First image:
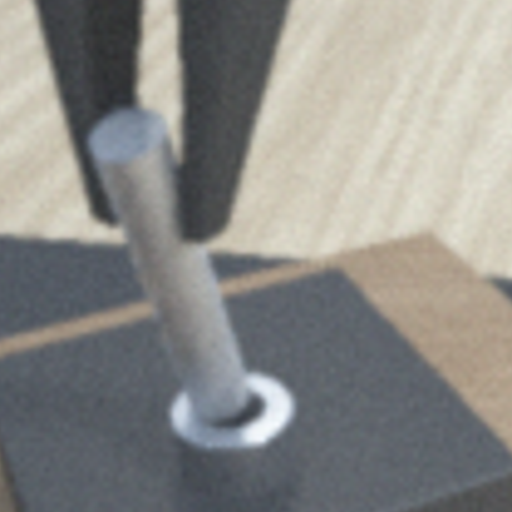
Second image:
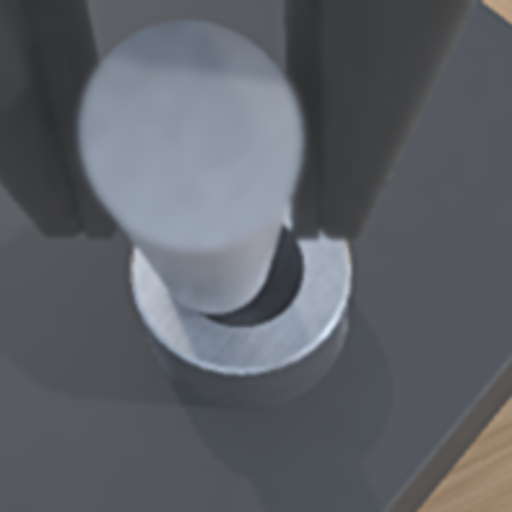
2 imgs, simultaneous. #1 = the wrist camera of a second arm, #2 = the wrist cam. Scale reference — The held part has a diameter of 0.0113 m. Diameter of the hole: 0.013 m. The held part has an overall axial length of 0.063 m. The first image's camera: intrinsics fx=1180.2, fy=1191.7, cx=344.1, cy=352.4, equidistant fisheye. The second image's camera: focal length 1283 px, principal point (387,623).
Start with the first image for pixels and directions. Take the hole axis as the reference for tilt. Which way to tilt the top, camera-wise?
Away from the camera.
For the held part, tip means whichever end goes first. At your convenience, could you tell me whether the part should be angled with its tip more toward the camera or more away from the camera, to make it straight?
Toward
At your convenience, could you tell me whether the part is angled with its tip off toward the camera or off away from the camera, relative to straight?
Away
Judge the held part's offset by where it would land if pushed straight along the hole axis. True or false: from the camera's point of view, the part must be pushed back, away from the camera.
False
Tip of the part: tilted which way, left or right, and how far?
8° to the right
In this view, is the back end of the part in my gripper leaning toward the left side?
Yes
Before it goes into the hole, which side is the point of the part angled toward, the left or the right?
It's angled toward the right.
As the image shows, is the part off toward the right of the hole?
No
